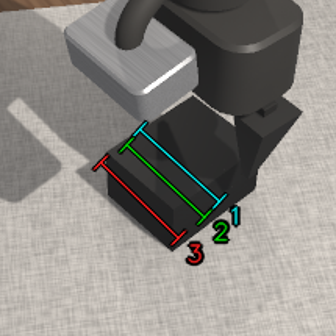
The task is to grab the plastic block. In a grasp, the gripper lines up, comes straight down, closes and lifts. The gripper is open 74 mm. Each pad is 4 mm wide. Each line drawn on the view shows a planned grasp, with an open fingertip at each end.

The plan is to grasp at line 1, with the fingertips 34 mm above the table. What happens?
It's held firmly, and lifts cleanly.
